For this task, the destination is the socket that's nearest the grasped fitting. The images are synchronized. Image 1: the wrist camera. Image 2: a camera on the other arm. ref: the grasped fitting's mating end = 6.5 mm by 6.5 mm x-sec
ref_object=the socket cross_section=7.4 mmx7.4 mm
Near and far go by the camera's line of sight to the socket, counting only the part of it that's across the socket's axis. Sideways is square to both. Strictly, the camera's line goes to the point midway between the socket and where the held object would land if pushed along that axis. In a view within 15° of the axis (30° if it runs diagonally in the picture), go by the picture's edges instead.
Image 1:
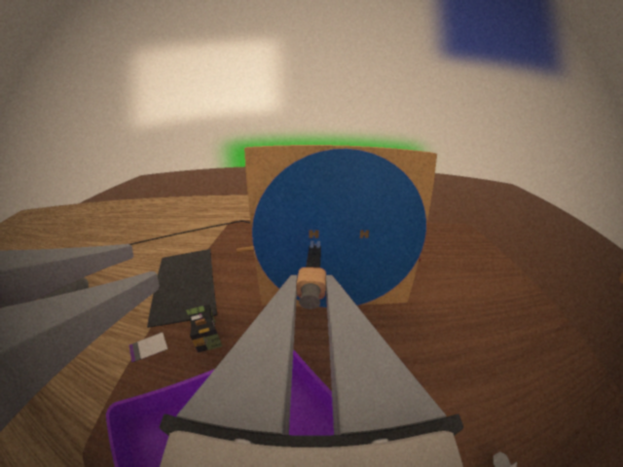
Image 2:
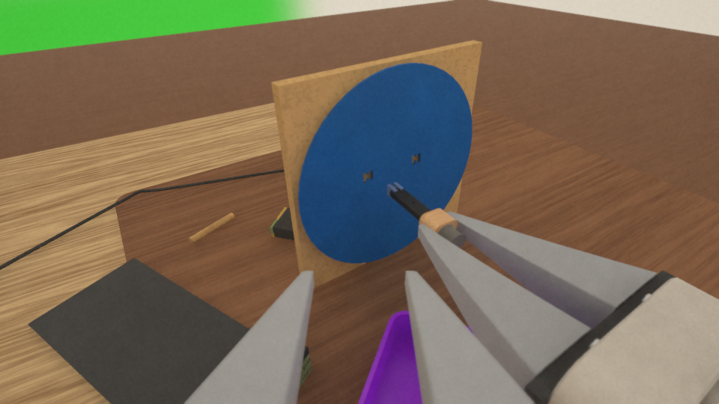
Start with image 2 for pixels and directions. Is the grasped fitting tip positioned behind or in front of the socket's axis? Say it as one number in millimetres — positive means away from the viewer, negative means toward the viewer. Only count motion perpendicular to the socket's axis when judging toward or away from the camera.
-1.5
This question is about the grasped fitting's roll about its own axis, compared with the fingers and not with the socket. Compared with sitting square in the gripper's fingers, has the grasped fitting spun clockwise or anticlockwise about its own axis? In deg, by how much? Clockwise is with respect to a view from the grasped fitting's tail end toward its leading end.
Can't tell exactly from this view: somewhere between 18.0° clockwise and 12.0° anticlockwise. I'd look again from closer, or from another side.
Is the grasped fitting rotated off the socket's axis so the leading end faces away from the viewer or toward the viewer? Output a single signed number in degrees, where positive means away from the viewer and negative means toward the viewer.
2.3
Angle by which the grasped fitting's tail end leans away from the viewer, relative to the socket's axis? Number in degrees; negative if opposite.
-2.3
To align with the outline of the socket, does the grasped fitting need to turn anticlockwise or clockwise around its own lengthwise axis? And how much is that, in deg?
Unclear from this view: somewhere between 11.0° clockwise and 20.0° anticlockwise. A closer look or another angle would help.
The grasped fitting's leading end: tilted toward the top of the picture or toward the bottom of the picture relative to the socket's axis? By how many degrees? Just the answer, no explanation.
Up, 2.8°
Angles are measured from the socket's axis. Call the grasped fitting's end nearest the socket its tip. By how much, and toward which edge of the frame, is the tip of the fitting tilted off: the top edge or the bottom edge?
2.8° toward the top edge
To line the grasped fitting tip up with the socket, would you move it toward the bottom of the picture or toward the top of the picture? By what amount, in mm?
Down, 2.6 mm
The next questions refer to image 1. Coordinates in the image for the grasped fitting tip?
[315, 245]
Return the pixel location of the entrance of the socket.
[313, 234]
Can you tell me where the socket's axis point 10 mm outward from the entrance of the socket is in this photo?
[314, 240]
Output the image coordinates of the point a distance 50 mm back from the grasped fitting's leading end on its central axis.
[310, 290]
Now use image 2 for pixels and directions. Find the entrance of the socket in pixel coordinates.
[368, 176]
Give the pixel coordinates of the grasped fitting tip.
[391, 187]
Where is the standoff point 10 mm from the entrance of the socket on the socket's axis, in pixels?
[377, 183]
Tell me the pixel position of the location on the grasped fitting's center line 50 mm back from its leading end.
[445, 232]
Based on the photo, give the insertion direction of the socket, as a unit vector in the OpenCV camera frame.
[-0.56, -0.46, 0.69]
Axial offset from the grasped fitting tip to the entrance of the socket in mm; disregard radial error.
23.0 mm
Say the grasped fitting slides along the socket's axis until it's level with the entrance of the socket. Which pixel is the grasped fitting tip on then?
[369, 172]
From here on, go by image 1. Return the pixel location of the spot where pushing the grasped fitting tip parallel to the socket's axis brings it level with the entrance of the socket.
[315, 231]
